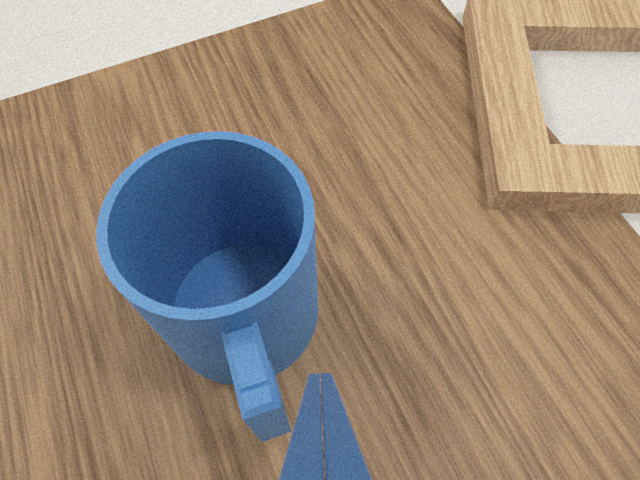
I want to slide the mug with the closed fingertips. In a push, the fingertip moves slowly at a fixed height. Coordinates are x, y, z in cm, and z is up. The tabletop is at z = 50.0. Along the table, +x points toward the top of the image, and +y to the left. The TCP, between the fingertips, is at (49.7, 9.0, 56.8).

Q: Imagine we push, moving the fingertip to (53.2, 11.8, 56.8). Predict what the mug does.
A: It slides along with almost no turn.

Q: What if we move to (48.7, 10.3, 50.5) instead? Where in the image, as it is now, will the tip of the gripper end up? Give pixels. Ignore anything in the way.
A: (289, 438)

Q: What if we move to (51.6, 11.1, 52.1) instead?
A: (269, 359)
